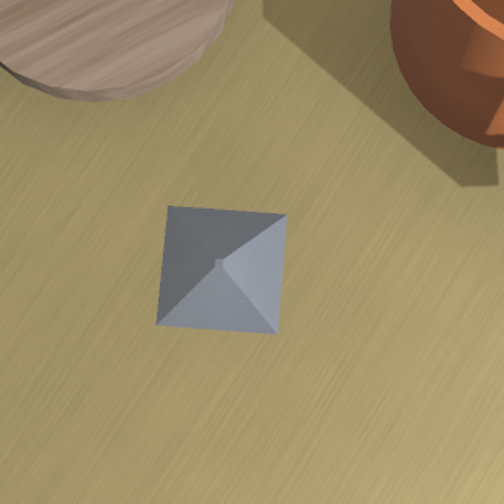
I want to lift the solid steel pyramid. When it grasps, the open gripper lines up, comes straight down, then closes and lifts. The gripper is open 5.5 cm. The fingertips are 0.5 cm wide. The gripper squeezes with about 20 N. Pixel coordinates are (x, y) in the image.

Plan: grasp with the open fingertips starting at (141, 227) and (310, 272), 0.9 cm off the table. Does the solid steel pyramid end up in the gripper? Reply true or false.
false
